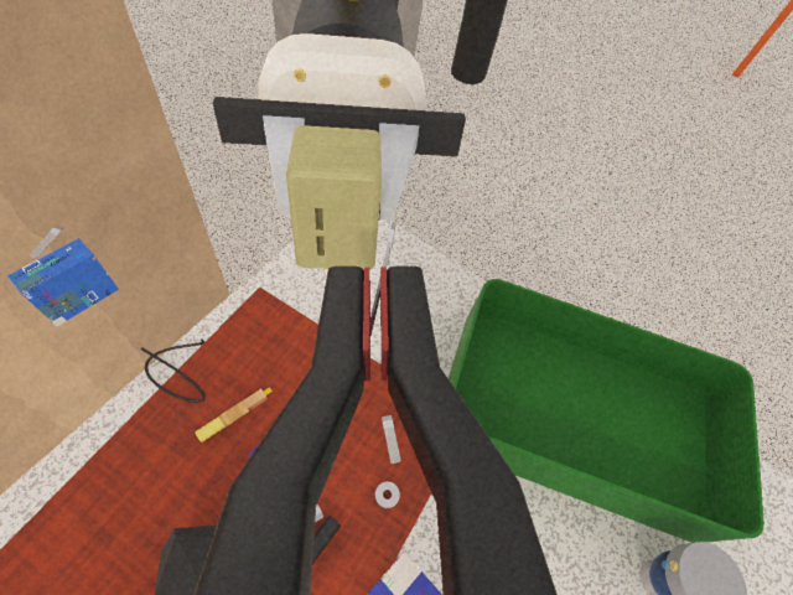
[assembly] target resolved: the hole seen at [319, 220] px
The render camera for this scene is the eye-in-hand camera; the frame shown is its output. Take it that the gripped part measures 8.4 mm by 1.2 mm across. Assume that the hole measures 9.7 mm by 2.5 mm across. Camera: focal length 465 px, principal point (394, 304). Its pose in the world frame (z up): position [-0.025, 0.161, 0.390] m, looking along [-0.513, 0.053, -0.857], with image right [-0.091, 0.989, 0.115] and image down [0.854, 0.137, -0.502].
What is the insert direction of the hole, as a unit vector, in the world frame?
[-0.98, -0.10, -0.14]

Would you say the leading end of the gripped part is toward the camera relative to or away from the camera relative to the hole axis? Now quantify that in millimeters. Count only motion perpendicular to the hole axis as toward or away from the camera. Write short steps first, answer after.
Tip at (392, 233), hole at (319, 220)
Gap along the axis ≈ 14.8 mm
Pushed straight in, it lands at (391, 201)
Its miss has a component of 22.2 px toward the camera
Scale that way ≈ 2.36 px/mm
Offset = 22.2 / 2.36 = 9.4 mm
=> 9.4 mm toward

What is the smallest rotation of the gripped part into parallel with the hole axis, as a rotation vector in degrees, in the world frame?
[-2, 7, 10]

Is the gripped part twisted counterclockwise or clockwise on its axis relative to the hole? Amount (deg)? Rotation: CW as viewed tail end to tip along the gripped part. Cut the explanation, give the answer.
1° clockwise

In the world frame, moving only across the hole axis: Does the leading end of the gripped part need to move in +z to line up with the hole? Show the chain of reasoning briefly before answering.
Move right ≈ -23.4 mm, along [-0.11, 0.99, 0.02]
Move away from the camera ≈ 9.4 mm, along [0.14, 0.03, -0.99]
z: -23.4 × 0.02 + 9.4 × -0.99 = -9.8 mm
=> No

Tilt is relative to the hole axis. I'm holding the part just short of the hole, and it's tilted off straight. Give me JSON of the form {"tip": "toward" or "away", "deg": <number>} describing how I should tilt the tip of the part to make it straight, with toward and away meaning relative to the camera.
{"tip": "toward", "deg": 7}

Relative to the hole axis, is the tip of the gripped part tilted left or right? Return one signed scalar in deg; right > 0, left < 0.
+10

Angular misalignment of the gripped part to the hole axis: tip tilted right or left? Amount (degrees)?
10° right
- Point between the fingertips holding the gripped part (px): (375, 284)
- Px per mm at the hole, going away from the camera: 2.3
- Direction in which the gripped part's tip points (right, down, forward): [0.13, -0.68, 0.72]
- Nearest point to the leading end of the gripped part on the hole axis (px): (315, 251)
